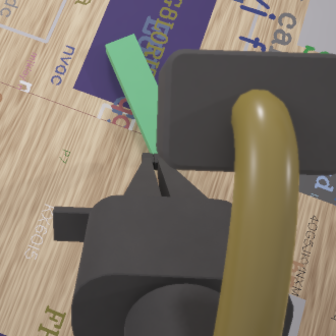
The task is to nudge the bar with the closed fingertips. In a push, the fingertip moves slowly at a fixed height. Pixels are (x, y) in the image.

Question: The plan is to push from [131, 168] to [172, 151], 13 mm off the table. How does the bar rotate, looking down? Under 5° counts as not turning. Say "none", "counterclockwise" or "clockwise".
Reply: counterclockwise

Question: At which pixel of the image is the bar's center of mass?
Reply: [144, 98]

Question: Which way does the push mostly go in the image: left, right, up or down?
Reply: right
